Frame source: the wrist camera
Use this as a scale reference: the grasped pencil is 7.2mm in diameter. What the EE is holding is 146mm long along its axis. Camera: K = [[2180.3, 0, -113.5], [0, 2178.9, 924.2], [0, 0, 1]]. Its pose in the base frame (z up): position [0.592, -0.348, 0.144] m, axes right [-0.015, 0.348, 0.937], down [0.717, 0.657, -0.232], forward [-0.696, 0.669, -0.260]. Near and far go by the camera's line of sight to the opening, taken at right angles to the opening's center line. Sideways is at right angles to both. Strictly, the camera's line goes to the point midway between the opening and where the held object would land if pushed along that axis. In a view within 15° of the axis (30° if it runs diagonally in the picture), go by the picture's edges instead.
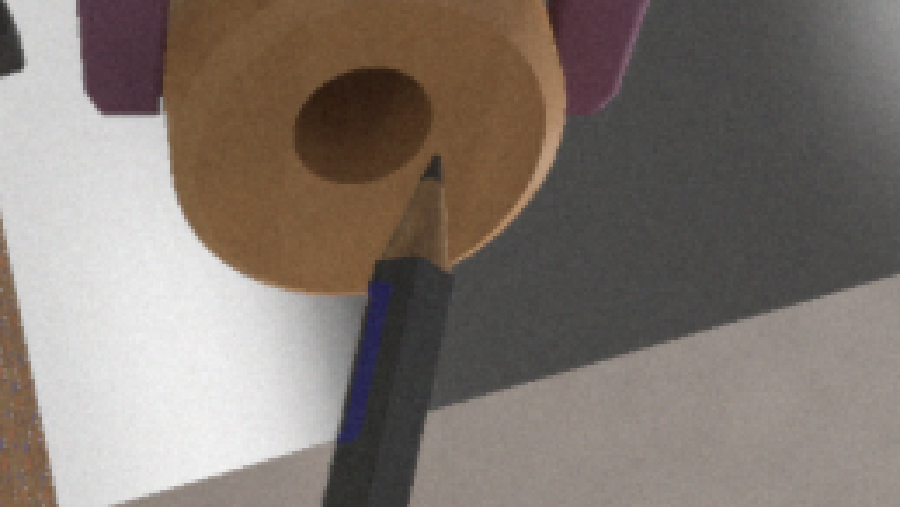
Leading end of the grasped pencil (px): [437, 157]
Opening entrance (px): [362, 127]
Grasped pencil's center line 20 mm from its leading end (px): [393, 364]
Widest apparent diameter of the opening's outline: 143 px
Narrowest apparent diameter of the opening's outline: 111 px
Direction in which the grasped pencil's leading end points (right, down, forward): [0.25, -0.91, 0.32]
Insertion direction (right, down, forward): [0.00, -0.84, 0.55]
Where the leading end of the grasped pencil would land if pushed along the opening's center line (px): [432, 135]
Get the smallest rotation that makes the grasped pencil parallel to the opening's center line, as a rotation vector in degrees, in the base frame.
[3, -18, -8]
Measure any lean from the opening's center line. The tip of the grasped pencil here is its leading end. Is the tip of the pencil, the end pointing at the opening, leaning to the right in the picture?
Yes
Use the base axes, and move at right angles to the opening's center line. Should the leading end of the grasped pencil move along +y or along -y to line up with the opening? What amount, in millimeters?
3 mm -y
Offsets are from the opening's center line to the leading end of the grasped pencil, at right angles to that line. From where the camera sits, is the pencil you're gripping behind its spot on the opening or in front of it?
Behind
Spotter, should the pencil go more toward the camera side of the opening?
Yes
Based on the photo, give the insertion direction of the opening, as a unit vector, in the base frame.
[-0.98, -0.18, 0.05]
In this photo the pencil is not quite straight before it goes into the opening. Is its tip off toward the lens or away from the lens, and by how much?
Toward the lens, 8.0°
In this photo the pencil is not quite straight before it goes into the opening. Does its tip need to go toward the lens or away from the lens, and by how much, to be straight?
Away from the lens, 8.0°
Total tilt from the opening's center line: 20.0°
